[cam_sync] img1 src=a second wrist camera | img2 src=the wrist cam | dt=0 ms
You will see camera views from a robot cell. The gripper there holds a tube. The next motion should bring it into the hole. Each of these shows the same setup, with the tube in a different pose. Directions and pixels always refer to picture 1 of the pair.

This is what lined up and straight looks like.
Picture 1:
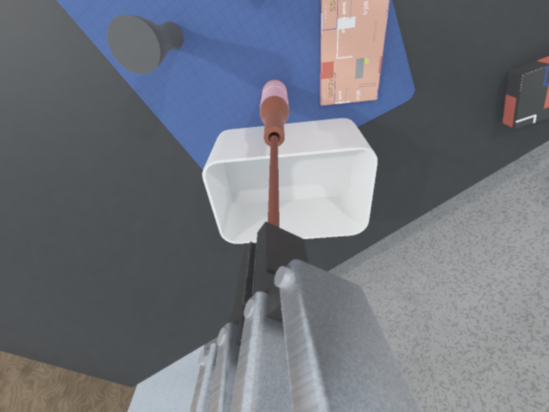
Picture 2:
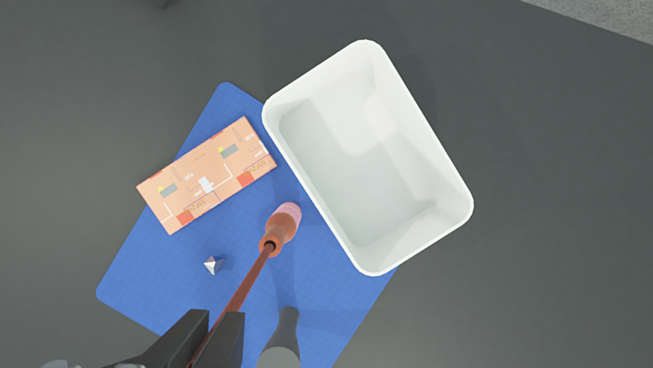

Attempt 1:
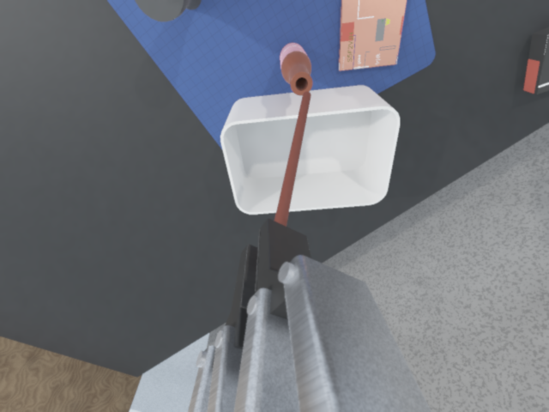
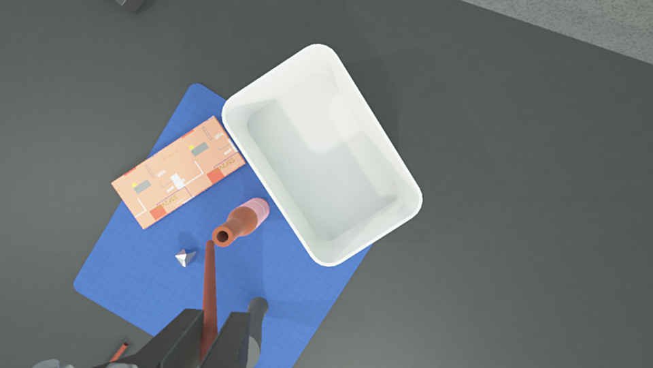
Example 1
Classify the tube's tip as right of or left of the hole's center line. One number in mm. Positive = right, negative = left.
1.3

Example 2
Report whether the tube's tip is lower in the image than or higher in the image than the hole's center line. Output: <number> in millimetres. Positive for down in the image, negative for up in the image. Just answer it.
0.9

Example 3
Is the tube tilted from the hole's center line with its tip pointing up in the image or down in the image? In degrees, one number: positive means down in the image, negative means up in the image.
-16

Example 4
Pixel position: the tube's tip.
(306, 95)

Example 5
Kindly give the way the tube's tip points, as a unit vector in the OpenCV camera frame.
[0.19, -0.79, 0.58]

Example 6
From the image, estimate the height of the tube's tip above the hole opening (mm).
25.3 mm
